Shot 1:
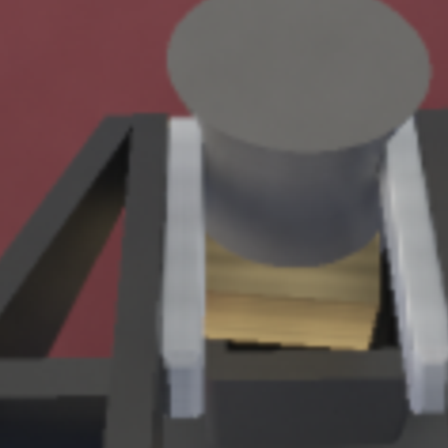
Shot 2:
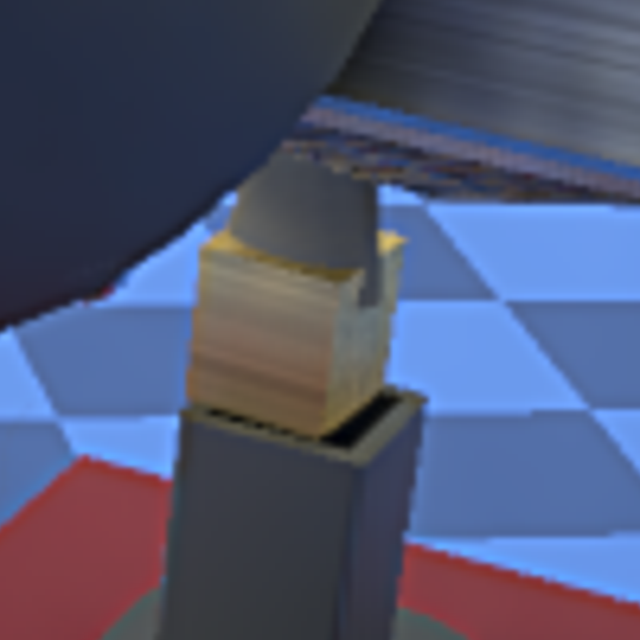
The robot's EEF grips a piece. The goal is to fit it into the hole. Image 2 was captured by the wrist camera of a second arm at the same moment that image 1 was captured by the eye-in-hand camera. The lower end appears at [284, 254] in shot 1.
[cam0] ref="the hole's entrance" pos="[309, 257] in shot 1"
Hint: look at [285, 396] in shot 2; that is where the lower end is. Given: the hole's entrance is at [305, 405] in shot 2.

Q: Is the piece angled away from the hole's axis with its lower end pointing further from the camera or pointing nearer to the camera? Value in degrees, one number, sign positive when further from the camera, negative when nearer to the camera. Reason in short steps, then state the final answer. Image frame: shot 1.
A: If it were straight, the piece would be seen about 16° from end-on
It's seen about 15° from end-on
Its top leans 16 - 15 = 1° nearer to the camera, so its lower end points further from the camera
=> 1

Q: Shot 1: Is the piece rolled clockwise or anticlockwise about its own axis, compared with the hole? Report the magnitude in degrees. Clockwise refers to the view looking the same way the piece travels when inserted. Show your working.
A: Across its lower end, its midline runs from [205, 249] to [363, 260]
Matched to the hole, that would run from [205, 256] to [363, 253]
So it's rolled about 5° clockwise
=> Clockwise, 5°

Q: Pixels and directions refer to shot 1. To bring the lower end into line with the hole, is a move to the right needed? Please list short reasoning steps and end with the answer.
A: Lower end at [284, 254], hole at [309, 257]
Gap along the axis ≈ 0.2 mm
Pushed straight in, it lands at [284, 255]
Its miss has a component of 25.3 px to the left
Scale that way ≈ 14.94 px/mm
Offset = 25.3 / 14.94 = 1.7 mm
=> Yes

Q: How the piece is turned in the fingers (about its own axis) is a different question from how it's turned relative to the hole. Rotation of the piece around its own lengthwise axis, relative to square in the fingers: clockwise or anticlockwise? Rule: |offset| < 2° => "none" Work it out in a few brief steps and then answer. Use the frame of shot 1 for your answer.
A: Across its lower end, its midline runs from [205, 249] to [363, 260]
Square in the fingers, that would run from [205, 256] to [363, 253]
So it's rolled about 5° clockwise
=> Clockwise

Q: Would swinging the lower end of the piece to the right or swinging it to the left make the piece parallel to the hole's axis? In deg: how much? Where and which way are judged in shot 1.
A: 0°

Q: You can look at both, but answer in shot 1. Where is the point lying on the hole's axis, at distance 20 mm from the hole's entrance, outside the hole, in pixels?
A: [321, 155]

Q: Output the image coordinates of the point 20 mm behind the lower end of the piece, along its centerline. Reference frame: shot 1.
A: [291, 155]

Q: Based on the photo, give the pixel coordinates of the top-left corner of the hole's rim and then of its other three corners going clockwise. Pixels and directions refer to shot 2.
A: [205, 413], [261, 361], [403, 397], [351, 451]

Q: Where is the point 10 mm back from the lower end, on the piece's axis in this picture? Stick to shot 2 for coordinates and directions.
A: [300, 270]

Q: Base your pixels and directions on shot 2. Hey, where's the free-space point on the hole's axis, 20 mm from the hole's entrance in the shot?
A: [338, 146]

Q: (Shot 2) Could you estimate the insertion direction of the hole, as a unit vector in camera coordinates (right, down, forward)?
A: [-0.09, 0.85, 0.52]

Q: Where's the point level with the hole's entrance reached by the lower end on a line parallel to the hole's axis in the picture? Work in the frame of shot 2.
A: [284, 399]
